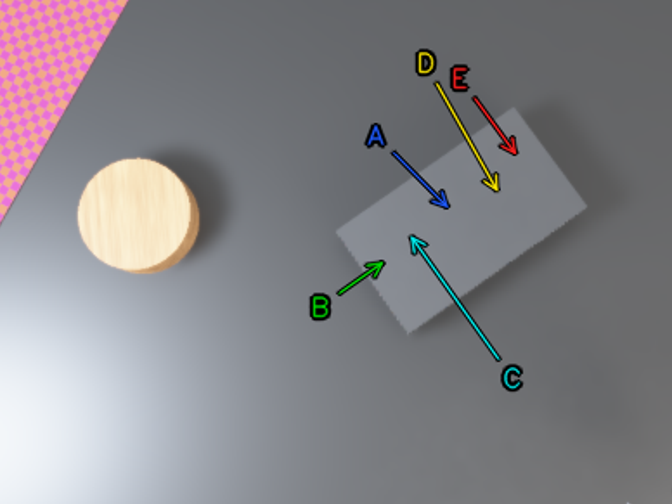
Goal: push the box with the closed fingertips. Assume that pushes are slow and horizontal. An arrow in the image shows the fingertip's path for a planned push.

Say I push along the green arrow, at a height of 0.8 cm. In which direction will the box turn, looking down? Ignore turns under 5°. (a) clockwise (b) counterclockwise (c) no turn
c
